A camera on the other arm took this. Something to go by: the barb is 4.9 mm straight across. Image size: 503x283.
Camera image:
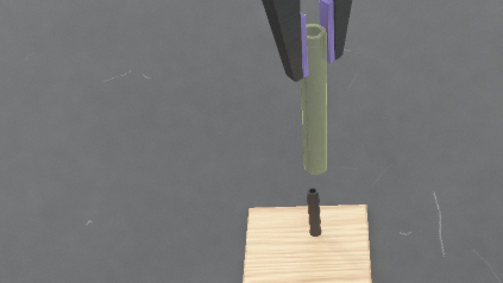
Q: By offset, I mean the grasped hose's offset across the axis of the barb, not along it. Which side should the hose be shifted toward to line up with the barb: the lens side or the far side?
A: the lens side
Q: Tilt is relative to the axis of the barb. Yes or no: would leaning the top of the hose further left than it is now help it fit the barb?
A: yes
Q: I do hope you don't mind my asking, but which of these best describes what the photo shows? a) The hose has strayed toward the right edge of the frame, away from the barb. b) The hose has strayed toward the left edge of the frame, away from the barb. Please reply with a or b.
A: a
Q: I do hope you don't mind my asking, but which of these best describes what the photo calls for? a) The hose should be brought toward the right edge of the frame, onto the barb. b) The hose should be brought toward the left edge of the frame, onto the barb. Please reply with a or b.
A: b
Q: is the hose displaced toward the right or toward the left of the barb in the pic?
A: toward the right
